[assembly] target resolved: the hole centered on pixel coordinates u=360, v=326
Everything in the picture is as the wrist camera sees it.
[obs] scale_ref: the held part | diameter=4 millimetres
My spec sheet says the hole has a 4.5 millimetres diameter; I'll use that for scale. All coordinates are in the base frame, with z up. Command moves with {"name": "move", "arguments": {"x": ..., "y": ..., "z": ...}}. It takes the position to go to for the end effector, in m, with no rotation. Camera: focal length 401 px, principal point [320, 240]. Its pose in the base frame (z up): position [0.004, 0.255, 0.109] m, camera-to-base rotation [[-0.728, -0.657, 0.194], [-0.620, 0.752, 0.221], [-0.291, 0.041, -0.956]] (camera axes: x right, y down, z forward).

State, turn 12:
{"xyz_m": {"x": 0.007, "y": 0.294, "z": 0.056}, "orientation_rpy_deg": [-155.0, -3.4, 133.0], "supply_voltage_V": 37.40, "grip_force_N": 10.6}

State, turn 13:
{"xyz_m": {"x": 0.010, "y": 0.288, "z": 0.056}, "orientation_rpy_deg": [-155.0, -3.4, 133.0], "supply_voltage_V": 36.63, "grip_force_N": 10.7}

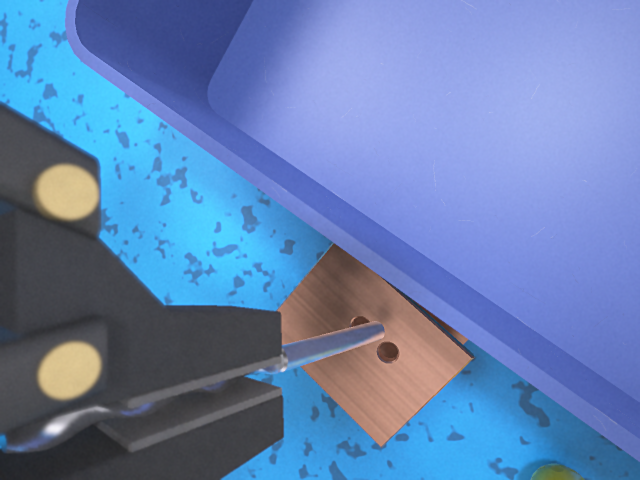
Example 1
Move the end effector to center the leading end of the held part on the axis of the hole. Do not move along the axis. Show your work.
Now at {"x": 0.010, "y": 0.288, "z": 0.056}
Move by {"x": 0.003, "y": 0.004, "z": 0.000}
x: 0.010 + 0.003 = 0.013
y: 0.288 + 0.004 = 0.292
z: 0.056 + 0.000 = 0.056
Final answer: {"name": "move", "arguments": {"x": 0.013, "y": 0.292, "z": 0.056}}
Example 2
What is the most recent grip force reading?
10.7 N
